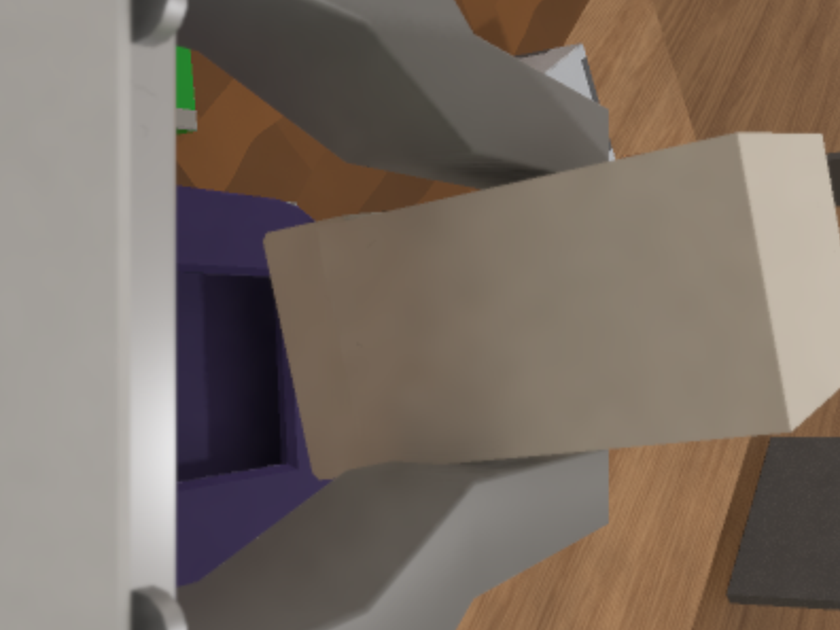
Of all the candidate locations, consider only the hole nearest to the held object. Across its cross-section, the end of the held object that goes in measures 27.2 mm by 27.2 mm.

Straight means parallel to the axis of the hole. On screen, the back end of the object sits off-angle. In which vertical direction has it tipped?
Up

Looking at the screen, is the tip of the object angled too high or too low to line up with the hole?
Too low

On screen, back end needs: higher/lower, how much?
Lower, 5°

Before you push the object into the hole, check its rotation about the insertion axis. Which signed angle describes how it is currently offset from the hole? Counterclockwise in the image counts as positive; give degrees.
+8°

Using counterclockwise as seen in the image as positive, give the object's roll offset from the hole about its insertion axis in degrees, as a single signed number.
8

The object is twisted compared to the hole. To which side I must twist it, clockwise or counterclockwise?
Clockwise

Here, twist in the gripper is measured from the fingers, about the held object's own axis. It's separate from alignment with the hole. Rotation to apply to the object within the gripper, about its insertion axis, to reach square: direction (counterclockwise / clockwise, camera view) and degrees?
clockwise, 9°

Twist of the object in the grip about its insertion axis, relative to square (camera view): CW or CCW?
CCW

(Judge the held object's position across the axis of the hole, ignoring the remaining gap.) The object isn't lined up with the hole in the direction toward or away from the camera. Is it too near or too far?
Too near

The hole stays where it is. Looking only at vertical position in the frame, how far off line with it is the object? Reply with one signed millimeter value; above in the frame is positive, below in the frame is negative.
+3.5 mm
